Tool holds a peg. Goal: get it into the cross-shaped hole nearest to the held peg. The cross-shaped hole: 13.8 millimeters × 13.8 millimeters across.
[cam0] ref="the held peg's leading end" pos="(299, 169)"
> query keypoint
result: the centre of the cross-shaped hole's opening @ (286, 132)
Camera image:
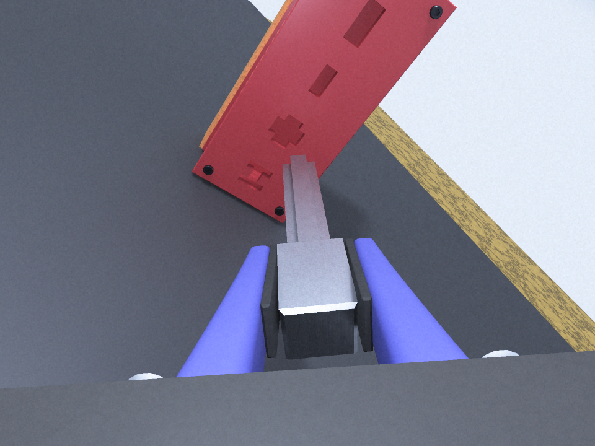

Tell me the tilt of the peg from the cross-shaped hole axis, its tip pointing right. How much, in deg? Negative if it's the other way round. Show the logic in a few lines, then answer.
Tip at (299, 169)
50 mm back along its center line: (309, 251)
If it were straight, that would be at (302, 247)
The difference has a component of 7.4 px right
At about 3.56 px/mm, that's 7.4 / 3.56 = 2.1 mm
Its back end leans asin(2.1 / 50) = 2° that way, so its tip points left
Answer: -2
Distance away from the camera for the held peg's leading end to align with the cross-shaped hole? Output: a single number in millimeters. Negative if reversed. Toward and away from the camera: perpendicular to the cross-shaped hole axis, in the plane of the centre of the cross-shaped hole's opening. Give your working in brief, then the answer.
Tip at (299, 169), cross-shaped hole at (286, 132)
Gap along the axis ≈ 24.3 mm
Pushed straight in, it lands at (297, 144)
Its miss has a component of 12.4 px away from the camera
Scale that way ≈ 2.23 px/mm
Offset = 12.4 / 2.23 = 5.6 mm
Answer: -5.6
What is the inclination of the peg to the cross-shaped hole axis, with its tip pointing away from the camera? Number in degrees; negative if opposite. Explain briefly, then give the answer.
If it were straight, the peg would be seen about 26° from end-on
It's seen about 28° from end-on
Its back end leans 28 - 26 = 2° away from the camera, so its tip points towards the camera
Answer: -2
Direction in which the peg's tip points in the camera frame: [-0.06, -0.57, 0.82]
